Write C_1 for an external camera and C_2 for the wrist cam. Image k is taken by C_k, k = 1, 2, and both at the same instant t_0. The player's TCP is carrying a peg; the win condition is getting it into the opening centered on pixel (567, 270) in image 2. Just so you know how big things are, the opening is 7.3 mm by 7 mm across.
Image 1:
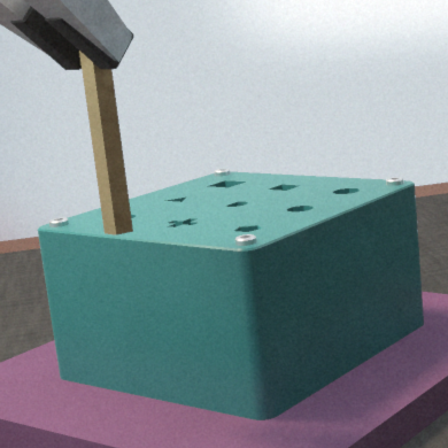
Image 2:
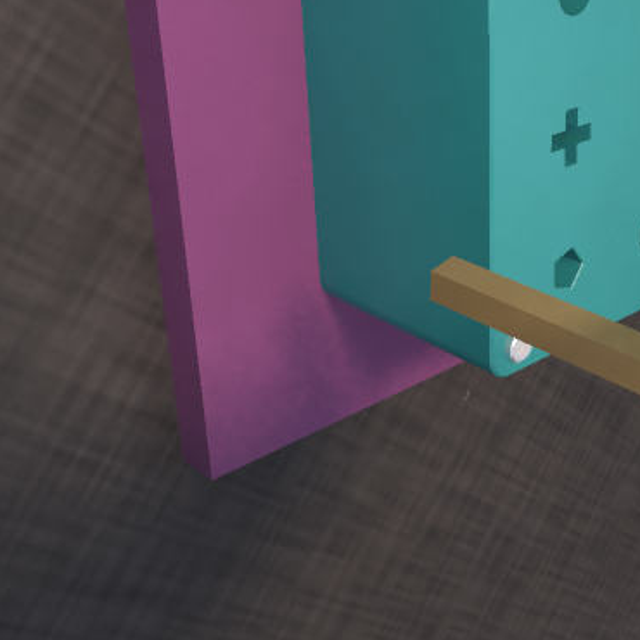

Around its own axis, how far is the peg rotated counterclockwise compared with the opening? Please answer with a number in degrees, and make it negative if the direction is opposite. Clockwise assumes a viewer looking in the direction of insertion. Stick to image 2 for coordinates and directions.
-4
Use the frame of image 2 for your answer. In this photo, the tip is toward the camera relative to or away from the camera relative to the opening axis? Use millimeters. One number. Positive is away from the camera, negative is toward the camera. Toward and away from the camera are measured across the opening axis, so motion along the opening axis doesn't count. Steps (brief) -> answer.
Image 2: tip at (446, 280), opening at (567, 270)
Image 1: tip at (120, 231), opening at (248, 228)
Let g be the gap along the axis, d the offset away from image 2's camera, and s the offset downward in image 2
s ≈ 8.4 mm
In image 2 it looks -15.4 mm out along the axis: 0.8 g + 0.6 d - 0.02 s = -15.4
In image 1 it looks -30.7 mm across the axis (right is positive): 0.95 d + 0.3 s = -30.7
Solving: g = 7.2 mm, d = -35.0 mm
Final answer: -35.0
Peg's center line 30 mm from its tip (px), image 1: (103, 107)
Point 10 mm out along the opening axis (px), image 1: (244, 191)
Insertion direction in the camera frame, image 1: [0.08, 0.97, 0.24]
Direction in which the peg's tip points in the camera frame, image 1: [0.08, 0.97, 0.24]
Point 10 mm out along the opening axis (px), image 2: (614, 288)
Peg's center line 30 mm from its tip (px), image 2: (611, 351)
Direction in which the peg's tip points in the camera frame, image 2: [-0.70, -0.29, 0.66]
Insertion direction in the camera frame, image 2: [-0.70, -0.29, 0.66]
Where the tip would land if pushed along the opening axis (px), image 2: (413, 266)
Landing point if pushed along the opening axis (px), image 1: (123, 258)
